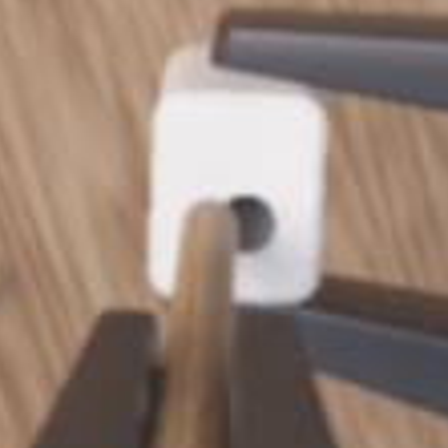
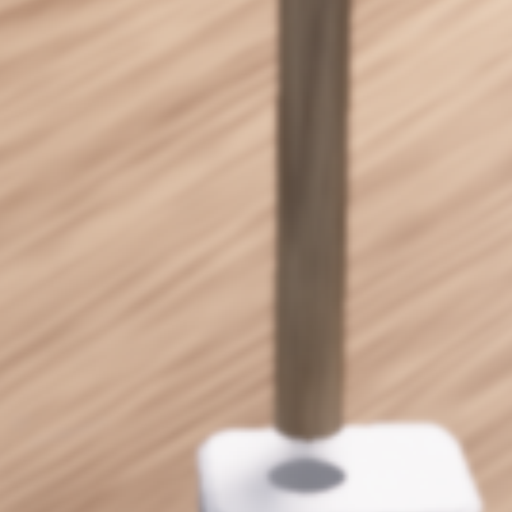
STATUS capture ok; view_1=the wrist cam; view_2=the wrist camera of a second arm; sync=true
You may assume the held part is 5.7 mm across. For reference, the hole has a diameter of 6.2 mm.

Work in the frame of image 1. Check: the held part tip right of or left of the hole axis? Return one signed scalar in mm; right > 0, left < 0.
-3.6
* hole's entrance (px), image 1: x=246, y=223
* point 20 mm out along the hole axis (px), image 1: x=244, y=285
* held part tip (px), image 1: x=209, y=225
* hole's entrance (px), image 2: x=307, y=476
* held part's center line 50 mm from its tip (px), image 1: x=192, y=412
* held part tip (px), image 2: x=308, y=426
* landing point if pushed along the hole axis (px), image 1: x=209, y=218

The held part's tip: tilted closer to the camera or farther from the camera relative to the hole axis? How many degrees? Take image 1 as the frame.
0°
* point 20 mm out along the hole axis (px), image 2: x=311, y=230
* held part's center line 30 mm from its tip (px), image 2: x=314, y=57
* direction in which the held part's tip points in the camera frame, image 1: [0.01, -0.07, 1.00]
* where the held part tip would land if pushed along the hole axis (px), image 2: x=307, y=455

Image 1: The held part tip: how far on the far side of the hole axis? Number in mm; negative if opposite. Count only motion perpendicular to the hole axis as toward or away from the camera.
-0.3

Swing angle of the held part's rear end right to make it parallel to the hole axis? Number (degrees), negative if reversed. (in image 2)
0

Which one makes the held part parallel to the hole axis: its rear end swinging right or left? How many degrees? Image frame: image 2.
0°

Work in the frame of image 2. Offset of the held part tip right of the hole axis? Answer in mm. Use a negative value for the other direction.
0.0
